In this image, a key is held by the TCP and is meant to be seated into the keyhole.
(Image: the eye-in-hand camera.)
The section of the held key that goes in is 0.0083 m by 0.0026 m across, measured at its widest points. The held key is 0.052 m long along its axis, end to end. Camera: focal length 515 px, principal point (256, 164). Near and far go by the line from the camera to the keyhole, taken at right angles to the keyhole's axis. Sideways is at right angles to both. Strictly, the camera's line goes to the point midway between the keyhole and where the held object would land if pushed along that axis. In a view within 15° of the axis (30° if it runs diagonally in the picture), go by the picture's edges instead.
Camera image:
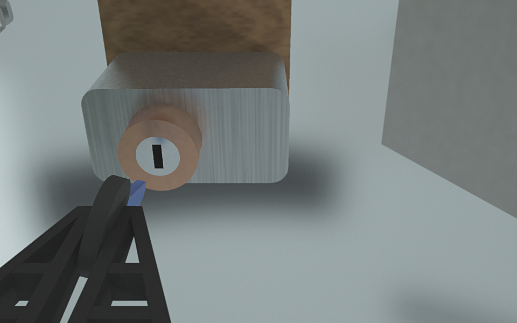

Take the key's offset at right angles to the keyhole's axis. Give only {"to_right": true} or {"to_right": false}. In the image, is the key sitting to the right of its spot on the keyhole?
{"to_right": false}
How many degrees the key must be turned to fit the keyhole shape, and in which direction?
17° counterclockwise
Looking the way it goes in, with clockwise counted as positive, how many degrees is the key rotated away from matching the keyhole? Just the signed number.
+17
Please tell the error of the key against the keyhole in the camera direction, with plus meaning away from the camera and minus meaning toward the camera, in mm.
+4 mm
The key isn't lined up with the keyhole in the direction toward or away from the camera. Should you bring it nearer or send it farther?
Nearer
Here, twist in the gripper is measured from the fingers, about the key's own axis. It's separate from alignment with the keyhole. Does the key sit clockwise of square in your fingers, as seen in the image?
Yes
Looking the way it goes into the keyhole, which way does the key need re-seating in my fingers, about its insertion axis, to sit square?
Counterclockwise
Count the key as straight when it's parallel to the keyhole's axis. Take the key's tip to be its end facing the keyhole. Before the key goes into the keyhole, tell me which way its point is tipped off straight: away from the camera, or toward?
Away
